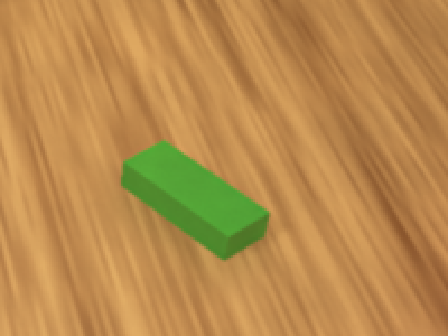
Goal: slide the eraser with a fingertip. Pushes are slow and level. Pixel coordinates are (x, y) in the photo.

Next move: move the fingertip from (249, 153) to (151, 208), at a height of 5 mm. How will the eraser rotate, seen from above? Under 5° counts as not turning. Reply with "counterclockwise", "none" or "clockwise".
counterclockwise
